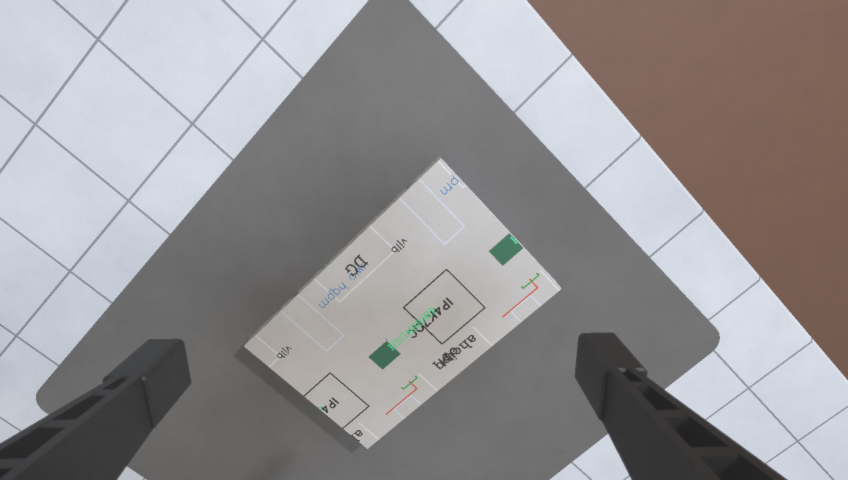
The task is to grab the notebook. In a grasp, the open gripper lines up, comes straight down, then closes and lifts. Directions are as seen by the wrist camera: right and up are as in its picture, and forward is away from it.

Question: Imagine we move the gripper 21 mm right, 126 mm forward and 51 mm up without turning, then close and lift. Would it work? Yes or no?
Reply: No

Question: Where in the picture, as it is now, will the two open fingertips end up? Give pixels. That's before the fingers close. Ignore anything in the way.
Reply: [348, 203] and [535, 201]

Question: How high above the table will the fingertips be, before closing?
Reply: 6 mm
